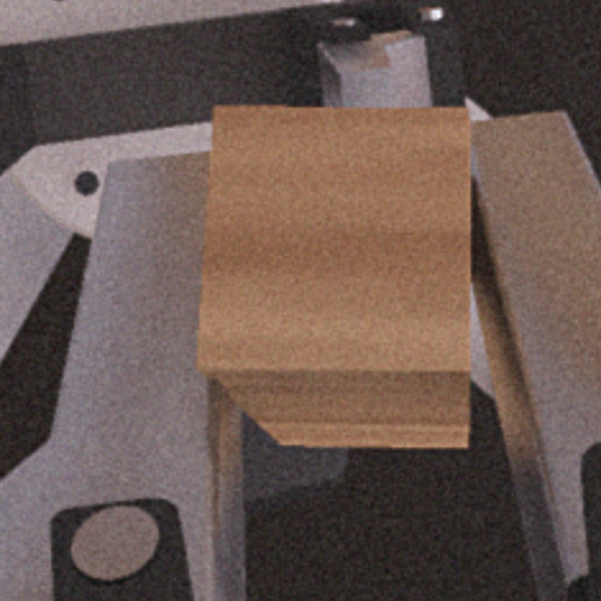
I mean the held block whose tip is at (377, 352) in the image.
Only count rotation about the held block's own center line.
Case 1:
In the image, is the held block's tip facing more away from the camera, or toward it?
away
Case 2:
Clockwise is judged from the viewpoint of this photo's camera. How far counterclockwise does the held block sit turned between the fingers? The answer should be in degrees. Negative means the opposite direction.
-8
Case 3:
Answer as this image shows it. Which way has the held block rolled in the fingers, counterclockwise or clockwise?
clockwise
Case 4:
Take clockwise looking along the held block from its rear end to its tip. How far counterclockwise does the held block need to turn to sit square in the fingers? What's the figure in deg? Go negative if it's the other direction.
+8
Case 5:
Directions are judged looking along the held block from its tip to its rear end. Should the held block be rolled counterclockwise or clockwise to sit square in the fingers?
clockwise
